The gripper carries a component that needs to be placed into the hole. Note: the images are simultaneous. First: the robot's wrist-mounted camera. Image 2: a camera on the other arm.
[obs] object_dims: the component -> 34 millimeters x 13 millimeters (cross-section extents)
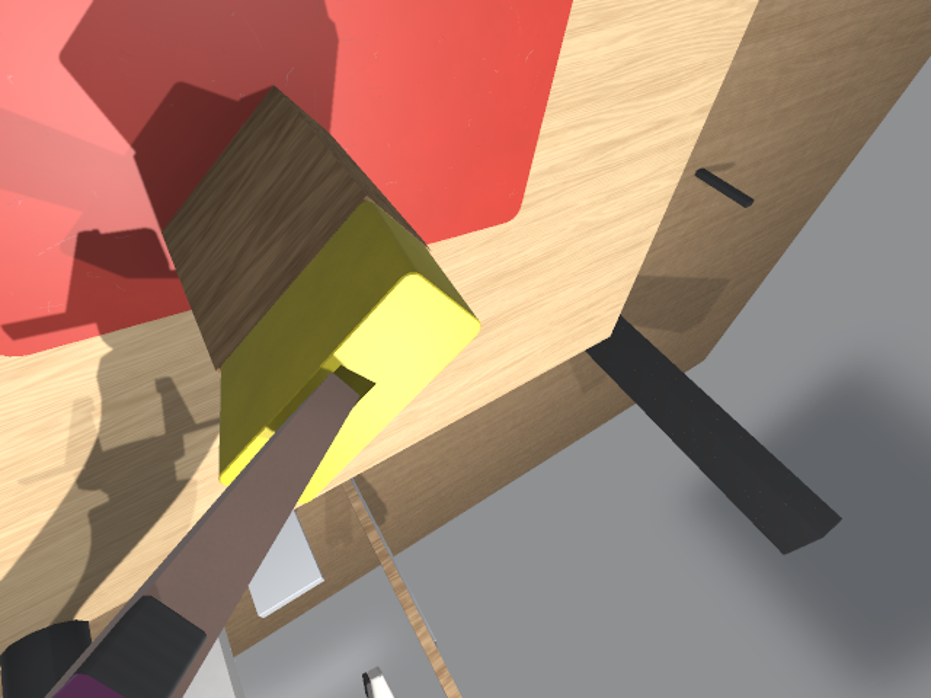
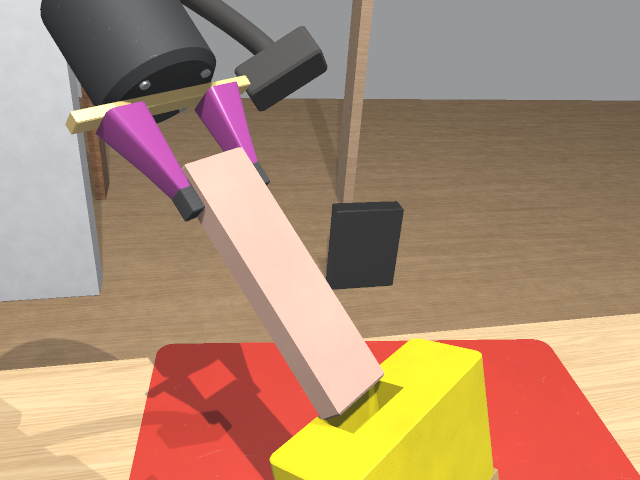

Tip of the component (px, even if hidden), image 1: (317, 413)
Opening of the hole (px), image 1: (326, 409)
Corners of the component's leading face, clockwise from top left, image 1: (333, 375), (356, 394), (301, 450), (279, 432)
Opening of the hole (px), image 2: (364, 404)
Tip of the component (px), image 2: (355, 397)
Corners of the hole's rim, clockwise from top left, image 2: (322, 422), (373, 378), (404, 387), (353, 433)
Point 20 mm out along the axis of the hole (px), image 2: (357, 365)
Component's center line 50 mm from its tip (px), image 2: (296, 303)
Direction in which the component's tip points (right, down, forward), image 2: [0.53, 0.84, -0.07]
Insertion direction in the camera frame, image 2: [0.17, 0.94, 0.29]
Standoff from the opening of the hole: 3.1 mm
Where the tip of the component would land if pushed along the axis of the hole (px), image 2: (356, 403)
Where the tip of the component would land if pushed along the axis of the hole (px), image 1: (316, 408)
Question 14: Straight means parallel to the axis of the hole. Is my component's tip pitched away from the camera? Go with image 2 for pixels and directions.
No.
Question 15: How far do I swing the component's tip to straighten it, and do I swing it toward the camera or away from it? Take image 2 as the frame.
21°, away from the camera
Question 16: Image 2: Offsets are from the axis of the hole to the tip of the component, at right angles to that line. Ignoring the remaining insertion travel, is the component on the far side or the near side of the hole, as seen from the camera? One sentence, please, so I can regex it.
It is on the far side.
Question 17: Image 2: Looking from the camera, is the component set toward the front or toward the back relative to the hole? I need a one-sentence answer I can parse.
It is set toward the back.
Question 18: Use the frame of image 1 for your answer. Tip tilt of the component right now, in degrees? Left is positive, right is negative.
-21°
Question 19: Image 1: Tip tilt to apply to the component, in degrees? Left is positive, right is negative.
+21°
